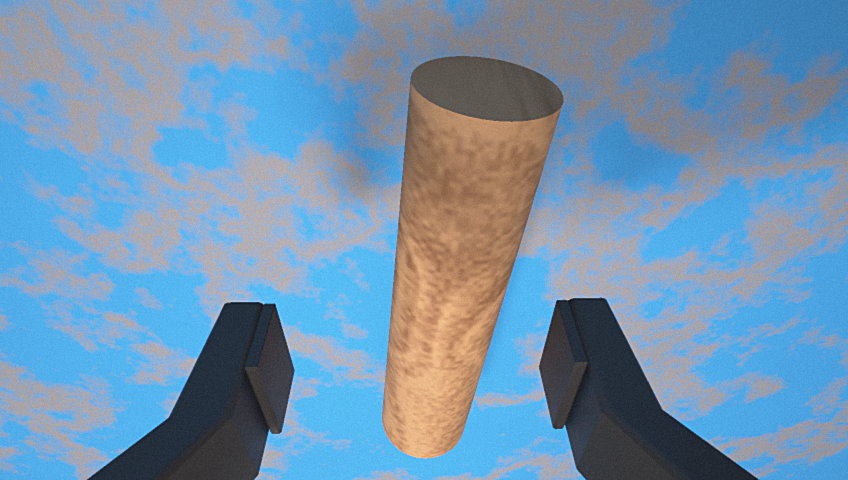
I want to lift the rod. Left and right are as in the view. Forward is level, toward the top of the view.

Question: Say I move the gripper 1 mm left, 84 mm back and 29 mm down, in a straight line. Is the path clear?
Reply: Yes

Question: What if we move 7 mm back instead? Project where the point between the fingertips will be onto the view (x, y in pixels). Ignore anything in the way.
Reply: [417, 356]

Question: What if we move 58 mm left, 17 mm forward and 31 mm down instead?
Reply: [162, 185]

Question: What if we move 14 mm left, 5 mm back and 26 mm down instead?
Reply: [359, 268]

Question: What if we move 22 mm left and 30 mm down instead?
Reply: [328, 241]
